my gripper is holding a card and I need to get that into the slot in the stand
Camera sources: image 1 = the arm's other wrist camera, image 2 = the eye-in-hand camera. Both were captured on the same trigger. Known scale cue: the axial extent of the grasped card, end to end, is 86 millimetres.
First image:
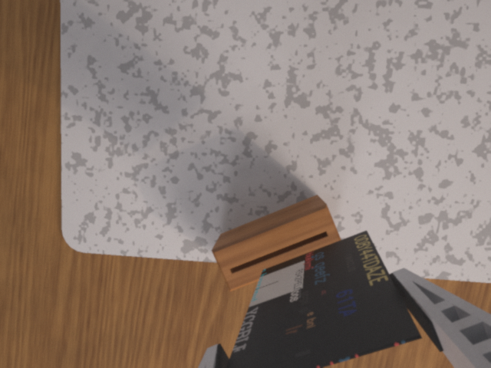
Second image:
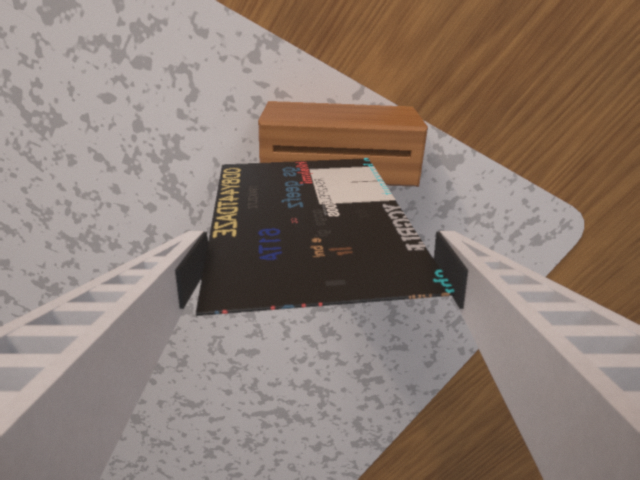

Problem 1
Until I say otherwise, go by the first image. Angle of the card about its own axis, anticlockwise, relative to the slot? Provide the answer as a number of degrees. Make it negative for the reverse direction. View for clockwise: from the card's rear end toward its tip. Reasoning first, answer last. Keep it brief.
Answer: Across its tip, its midline runs from (265, 269) to (364, 232)
Matched to the slot, that would run from (264, 267) to (364, 233)
So it's rolled about 2° anticlockwise
Answer: +2

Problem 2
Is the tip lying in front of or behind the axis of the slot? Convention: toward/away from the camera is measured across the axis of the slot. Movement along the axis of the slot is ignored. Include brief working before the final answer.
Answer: The first image: tip at (313, 251), slot at (278, 252)
The second image: tip at (296, 162), slot at (342, 151)
Let g be the gap along the axis, d the offset away from the first image's camera, and s the offset to the right in the first image
s ≈ 17.4 mm
In the first image it looks 0.5 mm out along the axis: 0.3 g + 0.94 d - 0.14 s = 0.5
In the second image it looks 1.7 mm out along the axis: 0.3 g - 0.9 d - 0.31 s = 1.7
Solving: g = 16.9 mm, d = -2.3 mm
Answer: In front

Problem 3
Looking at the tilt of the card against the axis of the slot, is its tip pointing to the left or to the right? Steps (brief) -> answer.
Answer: Tip at (313, 251)
50 mm back along its center line: (312, 300)
If it were straight, that would be at (331, 295)
The difference has a component of 19.6 px to the left
At about 2.94 px/mm, that's 19.6 / 2.94 = 6.7 mm
Its rear end leans asin(6.7 / 50) = 8° that way, so its tip points to the right
Answer: Right
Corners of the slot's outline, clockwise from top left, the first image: (229, 269), (326, 231), (328, 235), (231, 273)
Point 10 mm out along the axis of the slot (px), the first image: (278, 258)
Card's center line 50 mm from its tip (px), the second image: (310, 224)
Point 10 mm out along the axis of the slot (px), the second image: (343, 159)
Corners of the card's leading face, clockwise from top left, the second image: (225, 164), (364, 158), (364, 160), (226, 166)
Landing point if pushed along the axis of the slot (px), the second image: (298, 148)
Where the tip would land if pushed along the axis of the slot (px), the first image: (309, 241)
